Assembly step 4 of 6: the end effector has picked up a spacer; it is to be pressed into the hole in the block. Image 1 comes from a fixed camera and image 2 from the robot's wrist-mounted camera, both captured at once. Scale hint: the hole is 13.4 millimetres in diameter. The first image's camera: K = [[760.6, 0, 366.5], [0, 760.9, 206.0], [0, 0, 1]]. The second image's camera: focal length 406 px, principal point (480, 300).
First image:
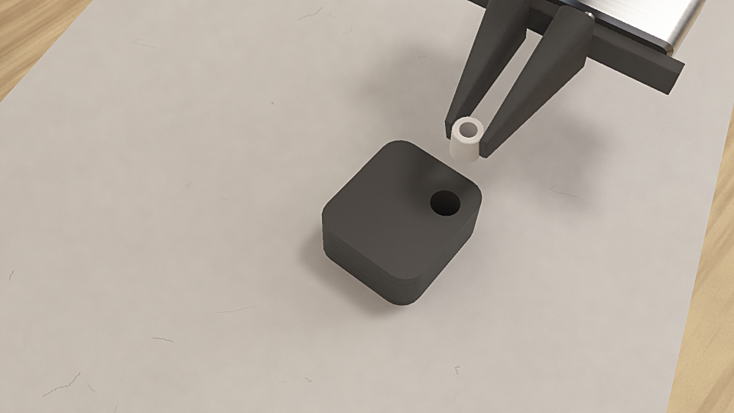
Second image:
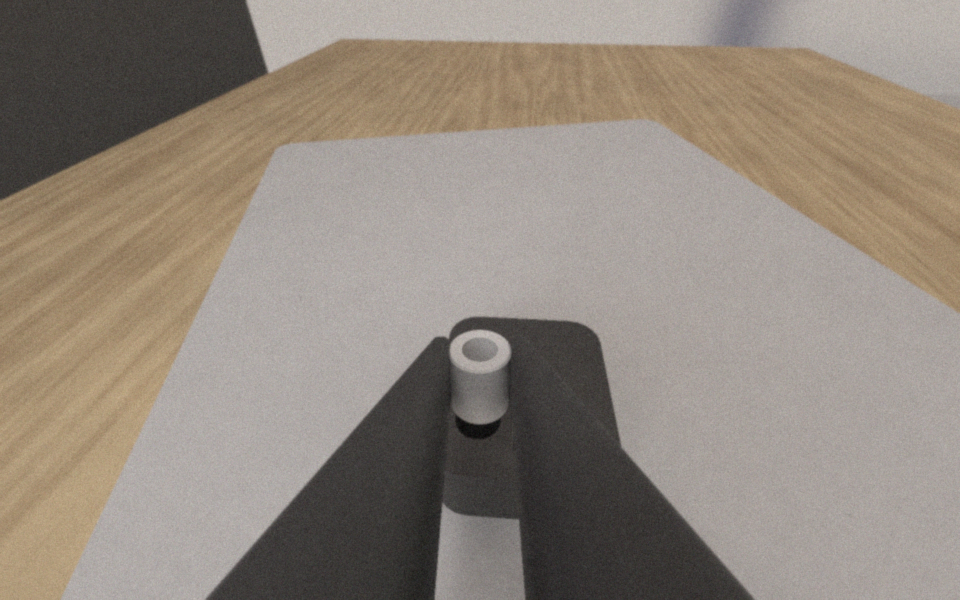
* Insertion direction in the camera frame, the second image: [0.00, 0.75, 0.66]
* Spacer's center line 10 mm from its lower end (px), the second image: (479, 368)
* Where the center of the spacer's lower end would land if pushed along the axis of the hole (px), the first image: (457, 184)
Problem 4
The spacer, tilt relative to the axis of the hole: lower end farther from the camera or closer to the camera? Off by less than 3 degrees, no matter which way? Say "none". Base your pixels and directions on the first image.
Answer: Farther
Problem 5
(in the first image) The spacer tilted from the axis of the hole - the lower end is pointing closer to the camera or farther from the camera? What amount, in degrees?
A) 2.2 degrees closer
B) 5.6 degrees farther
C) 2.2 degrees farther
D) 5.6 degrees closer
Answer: B
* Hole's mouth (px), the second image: (478, 418)
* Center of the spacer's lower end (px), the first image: (465, 150)
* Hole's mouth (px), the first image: (445, 203)
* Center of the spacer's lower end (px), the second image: (480, 400)
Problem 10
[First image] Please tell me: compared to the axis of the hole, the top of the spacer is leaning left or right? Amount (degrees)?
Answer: 2.0 degrees left
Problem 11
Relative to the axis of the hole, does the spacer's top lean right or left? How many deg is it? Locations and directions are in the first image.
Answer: 2.0 degrees left
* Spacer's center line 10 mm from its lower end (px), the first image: (467, 137)
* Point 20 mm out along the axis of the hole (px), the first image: (450, 177)
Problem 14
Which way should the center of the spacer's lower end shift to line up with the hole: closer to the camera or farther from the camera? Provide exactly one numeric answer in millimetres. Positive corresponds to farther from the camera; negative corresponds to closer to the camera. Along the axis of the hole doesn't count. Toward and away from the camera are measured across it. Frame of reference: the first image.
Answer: -11
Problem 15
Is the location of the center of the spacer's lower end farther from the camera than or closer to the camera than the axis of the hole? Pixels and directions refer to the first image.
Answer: Farther
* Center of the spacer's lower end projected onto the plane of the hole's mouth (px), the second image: (480, 456)
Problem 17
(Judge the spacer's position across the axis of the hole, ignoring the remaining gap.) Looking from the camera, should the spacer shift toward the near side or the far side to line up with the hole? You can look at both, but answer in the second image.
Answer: Far side
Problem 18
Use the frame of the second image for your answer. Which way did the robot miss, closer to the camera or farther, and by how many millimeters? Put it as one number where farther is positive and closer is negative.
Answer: -11 mm
